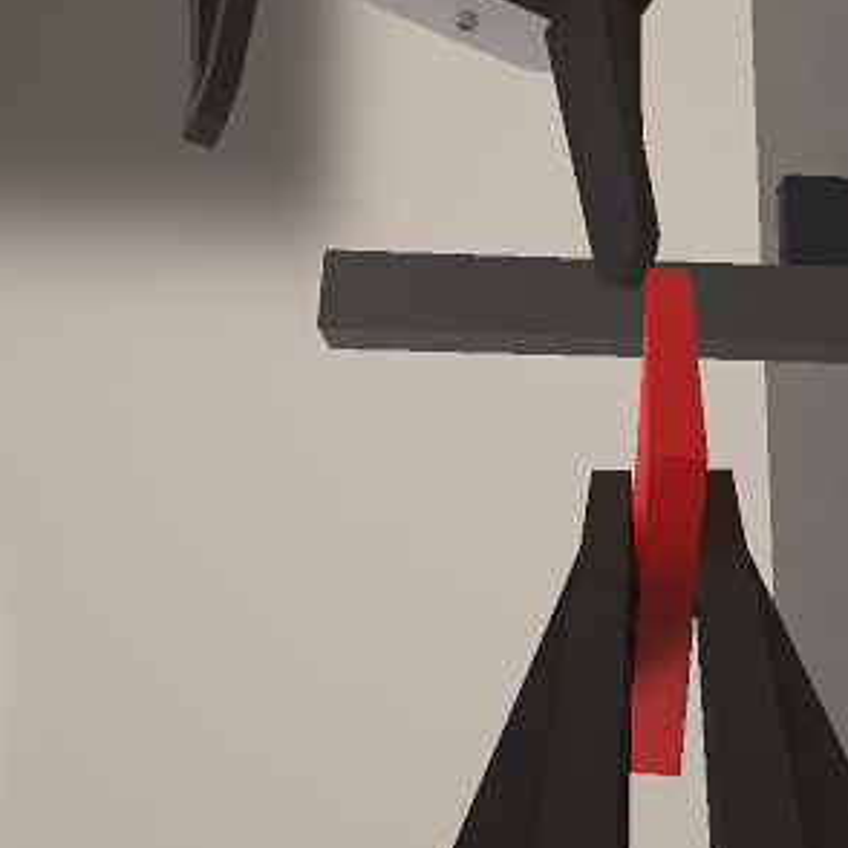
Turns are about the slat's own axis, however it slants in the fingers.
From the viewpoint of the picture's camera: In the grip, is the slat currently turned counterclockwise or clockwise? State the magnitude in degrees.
5 degrees clockwise
